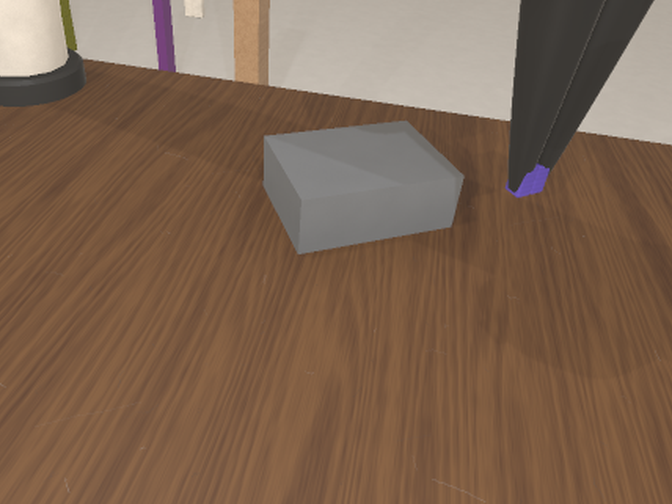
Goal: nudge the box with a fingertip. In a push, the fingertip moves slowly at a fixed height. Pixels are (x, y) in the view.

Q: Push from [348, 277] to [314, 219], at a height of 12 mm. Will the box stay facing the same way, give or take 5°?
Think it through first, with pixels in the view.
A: In the view, it goes mostly up.
The center of mass is at [357, 181]. Projected to the push's height, it's at [356, 189].
The push's line passes left of the center of mass.
Pushing up, left of the center of mass, turns it clockwise.
Answer: No.
